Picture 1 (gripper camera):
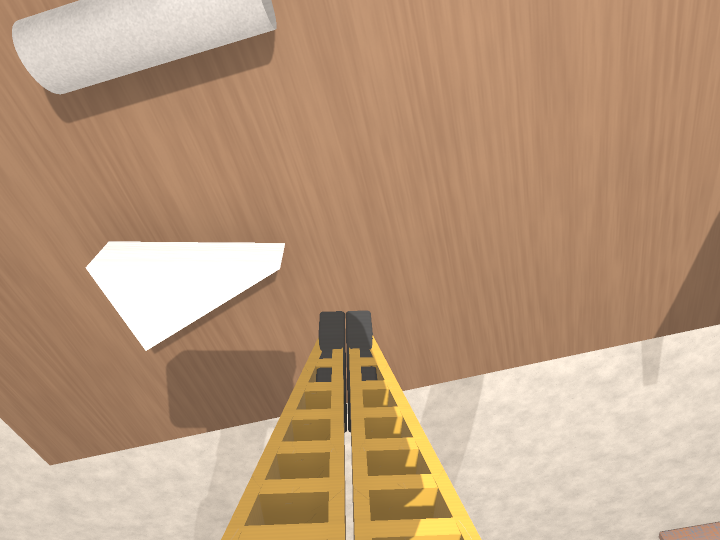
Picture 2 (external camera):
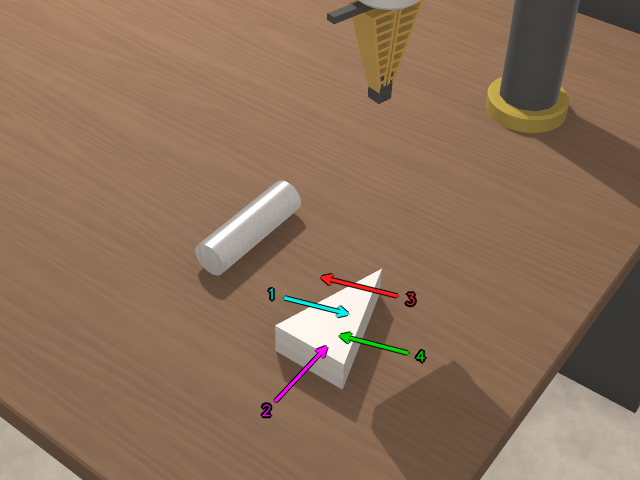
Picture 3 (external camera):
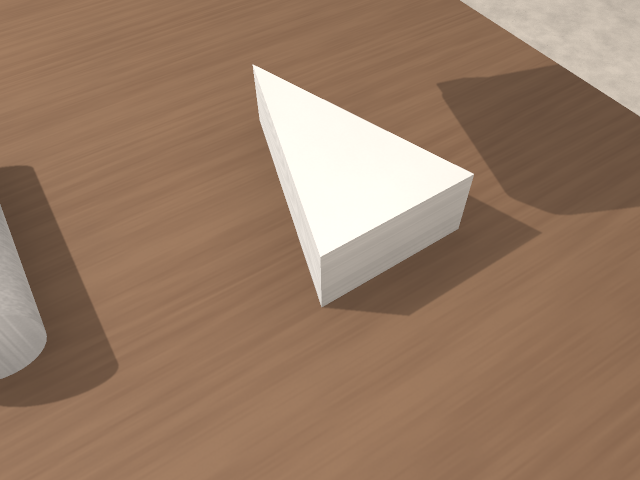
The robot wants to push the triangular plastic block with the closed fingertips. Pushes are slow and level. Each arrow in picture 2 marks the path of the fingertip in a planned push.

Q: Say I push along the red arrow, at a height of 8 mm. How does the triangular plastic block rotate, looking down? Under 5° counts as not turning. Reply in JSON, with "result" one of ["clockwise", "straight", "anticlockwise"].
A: {"result": "anticlockwise"}
